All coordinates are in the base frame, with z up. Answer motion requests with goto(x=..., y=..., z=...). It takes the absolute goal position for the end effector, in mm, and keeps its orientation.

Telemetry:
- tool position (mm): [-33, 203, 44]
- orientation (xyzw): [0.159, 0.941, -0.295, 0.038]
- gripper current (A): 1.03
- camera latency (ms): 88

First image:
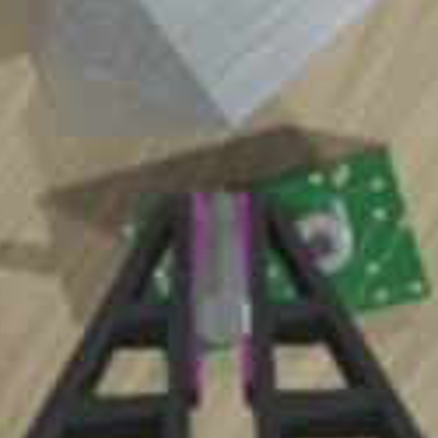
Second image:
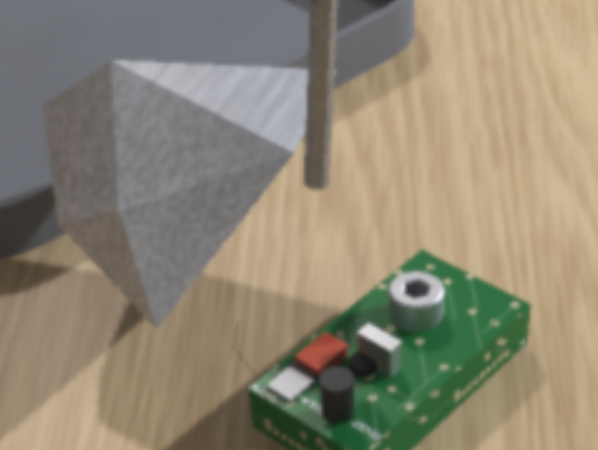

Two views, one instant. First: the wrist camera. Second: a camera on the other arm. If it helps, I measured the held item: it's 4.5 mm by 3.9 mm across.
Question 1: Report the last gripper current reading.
1.03 A

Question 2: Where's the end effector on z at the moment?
44
